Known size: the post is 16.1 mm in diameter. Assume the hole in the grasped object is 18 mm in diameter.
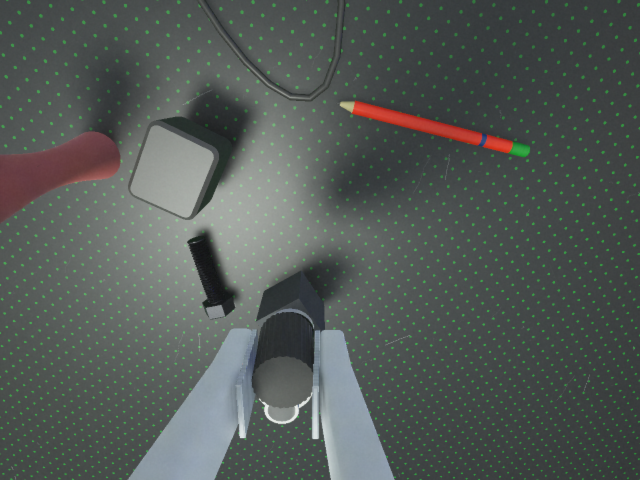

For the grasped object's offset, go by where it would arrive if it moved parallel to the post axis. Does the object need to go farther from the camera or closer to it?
Farther from the camera, by 41.9 mm.
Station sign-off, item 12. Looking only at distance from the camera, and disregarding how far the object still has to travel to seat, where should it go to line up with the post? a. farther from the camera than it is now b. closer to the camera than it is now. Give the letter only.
a
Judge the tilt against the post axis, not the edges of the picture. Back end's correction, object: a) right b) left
b
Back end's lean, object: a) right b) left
a
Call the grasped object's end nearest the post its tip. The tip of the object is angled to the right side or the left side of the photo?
It is angled to the left side.
